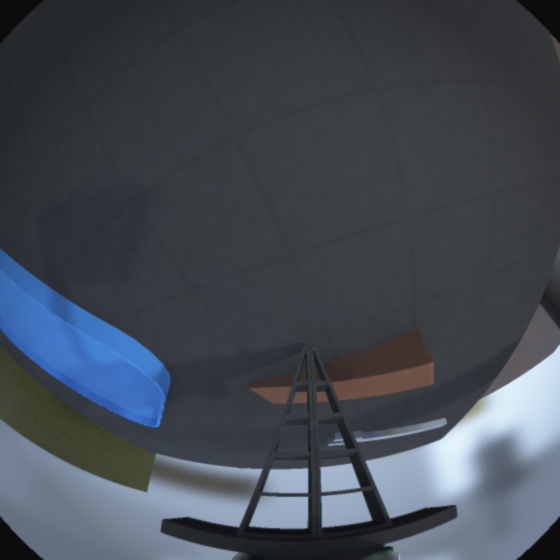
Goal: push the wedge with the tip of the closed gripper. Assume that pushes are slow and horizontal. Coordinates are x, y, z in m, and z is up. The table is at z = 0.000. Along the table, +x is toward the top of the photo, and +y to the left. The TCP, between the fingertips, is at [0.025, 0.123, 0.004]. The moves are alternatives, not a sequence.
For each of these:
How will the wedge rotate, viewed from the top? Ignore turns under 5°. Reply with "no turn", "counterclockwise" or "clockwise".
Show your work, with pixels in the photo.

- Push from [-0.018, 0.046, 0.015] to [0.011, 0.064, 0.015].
Center of mass: [358, 377]
Path: [412, 393] to [408, 375]
Looking along the push, its line passes 0.028 m right of the center of mass.
Pushing on the right turns it counterclockwise.
Answer: counterclockwise

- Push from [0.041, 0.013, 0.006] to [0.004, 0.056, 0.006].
Center of mass: [358, 377]
Path: [486, 322] to [409, 367]
Looking along the push, its line passes 0.020 m left of the center of mass.
Pushing on the left turns it clockwise.
Answer: clockwise

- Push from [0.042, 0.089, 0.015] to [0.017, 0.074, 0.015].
Center of mass: [358, 377]
Path: [388, 345] to [397, 371]
Looking along the push, its line passes 0.023 m left of the center of mass.
Pushing on the left turns it clockwise.
Answer: clockwise

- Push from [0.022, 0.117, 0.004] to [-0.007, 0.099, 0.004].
Center of mass: [358, 377]
Path: [320, 354] to [342, 379]
Looking along the push, its line passes 0.011 m right of the center of mass.
Pushing on the right turns it counterclockwise.
Answer: counterclockwise

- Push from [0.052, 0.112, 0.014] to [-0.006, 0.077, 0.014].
Center of mass: [358, 377]
Path: [342, 330] to [378, 389]
Looking along the push, its line passes 0.008 m left of the center of mass.
Pushing on the left turns it clockwise.
Answer: clockwise

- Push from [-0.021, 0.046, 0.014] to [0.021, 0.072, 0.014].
Center of mass: [358, 377]
Path: [410, 394] to [403, 366]
Looking along the push, its line passes 0.027 m right of the center of mass.
Pushing on the right turns it counterclockwise.
Answer: counterclockwise
